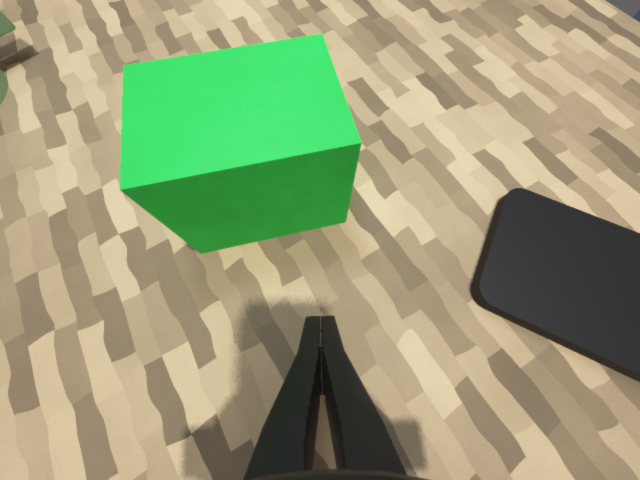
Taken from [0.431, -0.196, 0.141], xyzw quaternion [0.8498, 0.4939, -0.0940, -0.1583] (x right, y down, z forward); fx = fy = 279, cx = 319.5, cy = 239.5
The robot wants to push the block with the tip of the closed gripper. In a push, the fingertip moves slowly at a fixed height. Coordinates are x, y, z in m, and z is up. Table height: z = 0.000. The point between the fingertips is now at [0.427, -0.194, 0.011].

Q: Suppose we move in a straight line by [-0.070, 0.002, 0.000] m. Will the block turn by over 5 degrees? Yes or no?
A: Yes

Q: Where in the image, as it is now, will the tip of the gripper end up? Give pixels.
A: [258, 211]

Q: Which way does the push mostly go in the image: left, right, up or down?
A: up
